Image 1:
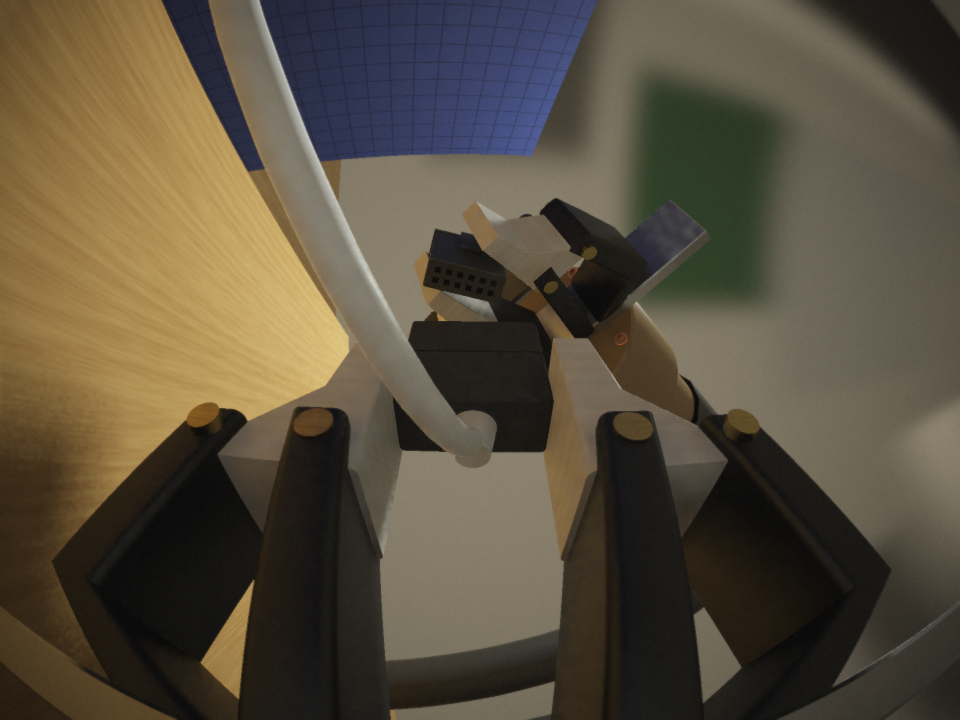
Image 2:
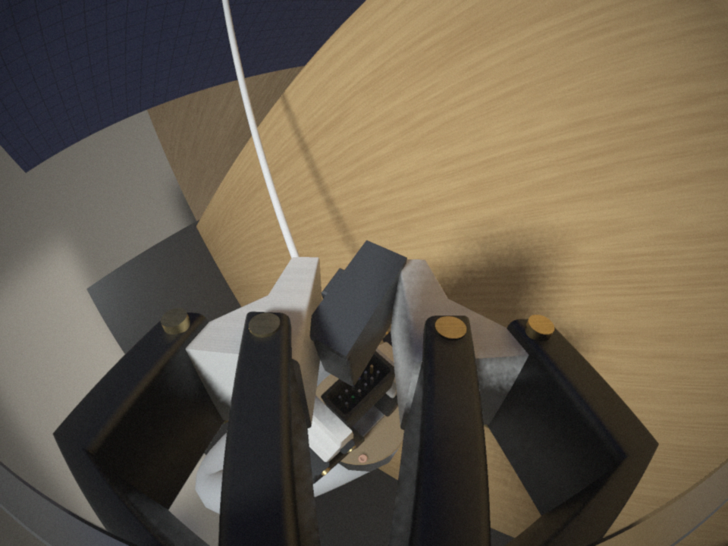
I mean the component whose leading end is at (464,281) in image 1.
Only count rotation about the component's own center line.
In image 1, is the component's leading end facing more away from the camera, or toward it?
Toward
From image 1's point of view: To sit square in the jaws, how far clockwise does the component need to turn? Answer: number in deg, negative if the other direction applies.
29
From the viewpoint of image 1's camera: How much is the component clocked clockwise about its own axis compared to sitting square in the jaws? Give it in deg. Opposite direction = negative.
-29
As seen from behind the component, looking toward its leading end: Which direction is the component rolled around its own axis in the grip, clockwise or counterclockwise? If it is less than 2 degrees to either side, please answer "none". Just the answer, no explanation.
Clockwise
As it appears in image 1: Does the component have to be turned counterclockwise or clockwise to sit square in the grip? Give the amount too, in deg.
Clockwise, 29 degrees
